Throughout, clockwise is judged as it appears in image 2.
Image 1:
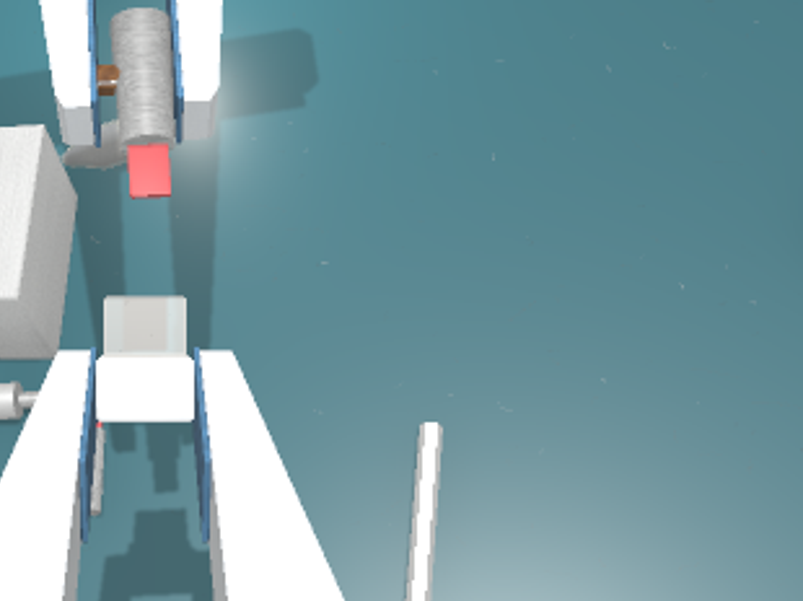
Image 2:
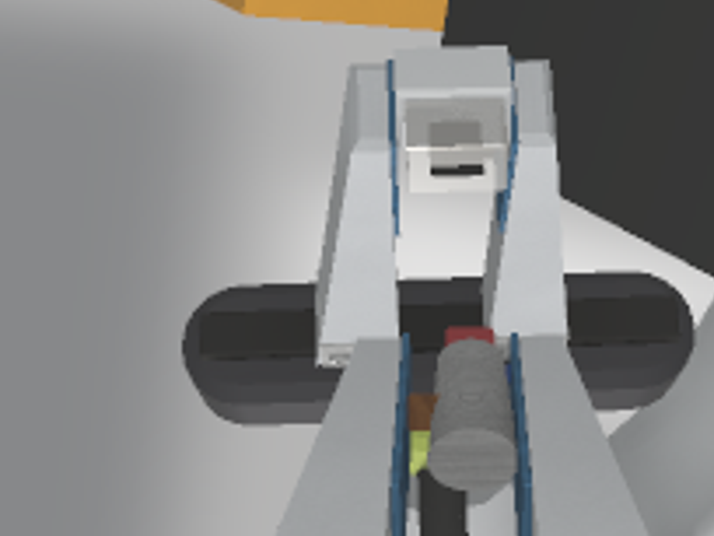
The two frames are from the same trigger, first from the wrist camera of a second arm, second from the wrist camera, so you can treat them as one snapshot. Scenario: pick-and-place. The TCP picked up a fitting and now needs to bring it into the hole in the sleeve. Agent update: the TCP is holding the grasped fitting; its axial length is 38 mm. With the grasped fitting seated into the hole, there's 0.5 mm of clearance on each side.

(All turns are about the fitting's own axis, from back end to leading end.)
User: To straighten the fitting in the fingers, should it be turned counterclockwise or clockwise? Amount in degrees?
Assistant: 0°
